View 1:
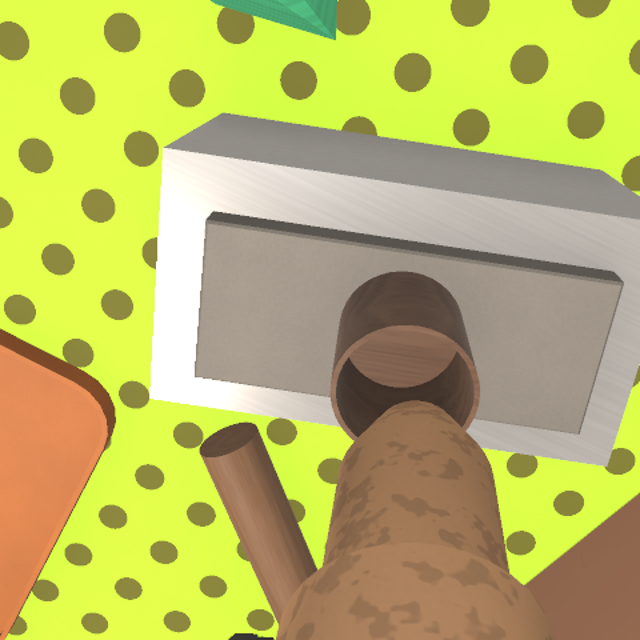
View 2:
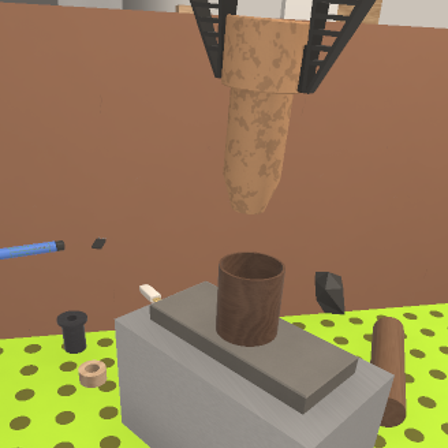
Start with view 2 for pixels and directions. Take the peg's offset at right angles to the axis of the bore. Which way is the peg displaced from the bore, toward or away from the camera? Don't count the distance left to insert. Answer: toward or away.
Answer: toward
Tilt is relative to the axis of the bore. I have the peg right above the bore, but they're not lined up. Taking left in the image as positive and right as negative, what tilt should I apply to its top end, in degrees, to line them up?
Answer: 2°
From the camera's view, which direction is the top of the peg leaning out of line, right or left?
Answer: Right
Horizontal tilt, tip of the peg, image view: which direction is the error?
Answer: Left
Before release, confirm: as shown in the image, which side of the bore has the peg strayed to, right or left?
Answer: Left
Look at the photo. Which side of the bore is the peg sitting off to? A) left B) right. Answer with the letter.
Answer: A
